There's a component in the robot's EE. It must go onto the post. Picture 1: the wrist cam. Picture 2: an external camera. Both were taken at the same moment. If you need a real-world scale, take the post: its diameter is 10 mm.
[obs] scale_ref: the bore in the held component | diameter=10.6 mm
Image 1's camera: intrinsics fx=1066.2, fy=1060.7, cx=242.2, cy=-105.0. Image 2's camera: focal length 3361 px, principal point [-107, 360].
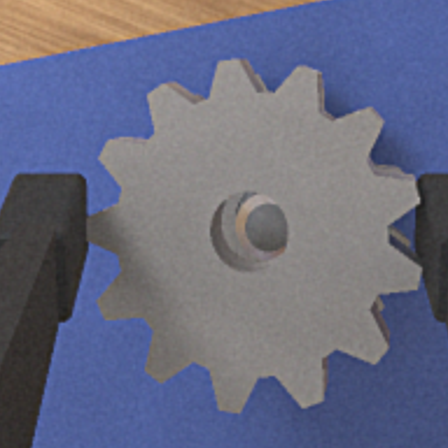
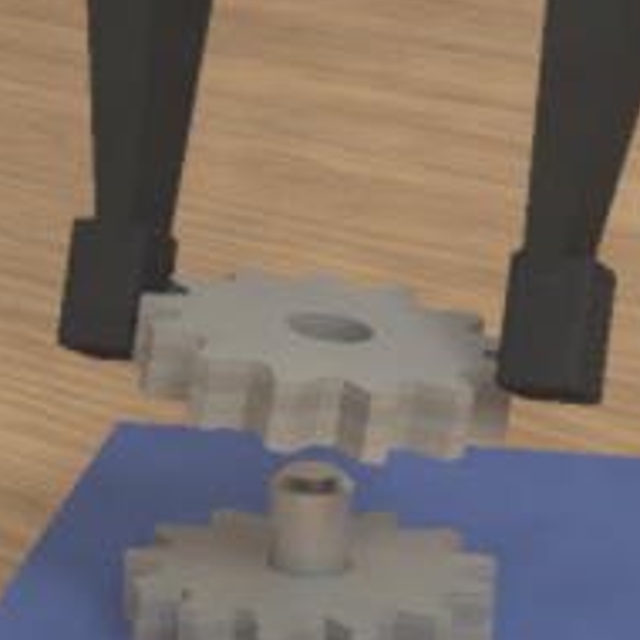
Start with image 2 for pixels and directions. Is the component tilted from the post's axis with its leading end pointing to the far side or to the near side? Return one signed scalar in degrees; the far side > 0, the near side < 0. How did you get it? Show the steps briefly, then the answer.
If it were straight, the component would be seen about 73° from end-on
It's seen about 71° from end-on
Its rear end leans 73 - 71 = 2° to the near side, so its leading end points to the far side
=> 2

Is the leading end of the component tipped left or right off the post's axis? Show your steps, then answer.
Leading end at [319, 393]
10 mm back along its center line: [331, 315]
If it were straight, that would be at [321, 314]
The difference has a component of 10.1 px right
At about 8.39 px/mm, that's 10.1 / 8.39 = 1.2 mm
Its rear end leans asin(1.2 / 10) = 7° that way, so its leading end points left
=> left

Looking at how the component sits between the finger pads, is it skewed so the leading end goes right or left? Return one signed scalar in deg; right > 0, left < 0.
-9

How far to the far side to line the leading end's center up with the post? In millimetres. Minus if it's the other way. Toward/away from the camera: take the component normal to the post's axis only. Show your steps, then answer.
Leading end at [319, 393], post at [312, 470]
Gap along the axis ≈ 10.6 mm
Pushed straight on, it lands at [317, 476]
Its miss has a component of 6.3 px to the near side
Scale that way ≈ 2.56 px/mm
Offset = 6.3 / 2.56 = 2.5 mm
=> 2.5

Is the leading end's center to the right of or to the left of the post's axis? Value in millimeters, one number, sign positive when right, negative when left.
0.6

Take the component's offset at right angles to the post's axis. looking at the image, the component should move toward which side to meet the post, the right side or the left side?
the left side

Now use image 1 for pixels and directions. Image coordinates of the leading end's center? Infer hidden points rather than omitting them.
[258, 222]

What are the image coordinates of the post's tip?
[268, 227]

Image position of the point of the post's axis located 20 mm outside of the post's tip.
[267, 249]

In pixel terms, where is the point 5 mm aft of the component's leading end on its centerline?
[252, 228]

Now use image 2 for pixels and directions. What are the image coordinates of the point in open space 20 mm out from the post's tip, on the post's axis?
[316, 313]

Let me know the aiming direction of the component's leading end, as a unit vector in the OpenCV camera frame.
[-0.10, 0.94, 0.33]

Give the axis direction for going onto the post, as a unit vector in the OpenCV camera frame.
[0.01, 0.96, 0.28]

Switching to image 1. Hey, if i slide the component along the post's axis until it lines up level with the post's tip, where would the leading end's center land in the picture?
[259, 212]

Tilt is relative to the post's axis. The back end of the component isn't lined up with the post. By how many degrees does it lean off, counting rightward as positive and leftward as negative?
-7°
